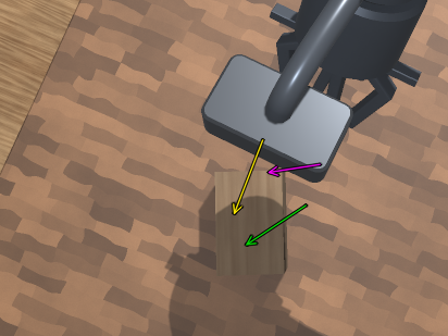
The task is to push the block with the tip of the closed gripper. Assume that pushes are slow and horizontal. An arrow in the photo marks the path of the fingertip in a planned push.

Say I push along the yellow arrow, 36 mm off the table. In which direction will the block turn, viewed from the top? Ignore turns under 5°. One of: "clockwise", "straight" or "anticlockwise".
anticlockwise

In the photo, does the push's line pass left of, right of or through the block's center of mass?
Left of it

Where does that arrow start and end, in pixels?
From (262, 139) to (234, 213)
